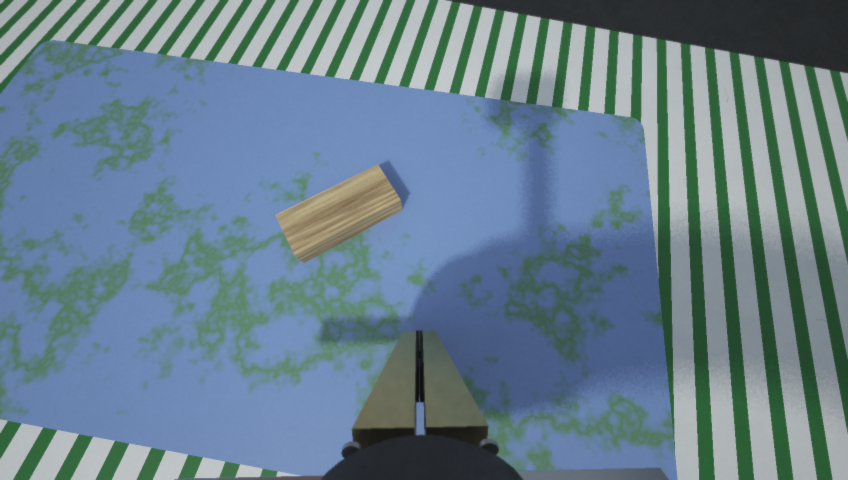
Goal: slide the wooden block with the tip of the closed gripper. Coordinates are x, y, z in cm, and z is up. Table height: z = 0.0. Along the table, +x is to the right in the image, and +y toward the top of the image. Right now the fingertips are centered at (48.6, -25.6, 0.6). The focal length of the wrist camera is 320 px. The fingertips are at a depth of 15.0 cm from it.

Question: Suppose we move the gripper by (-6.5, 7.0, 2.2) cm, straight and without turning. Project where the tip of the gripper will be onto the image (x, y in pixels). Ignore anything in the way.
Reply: (283, 190)

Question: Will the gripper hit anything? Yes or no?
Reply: No
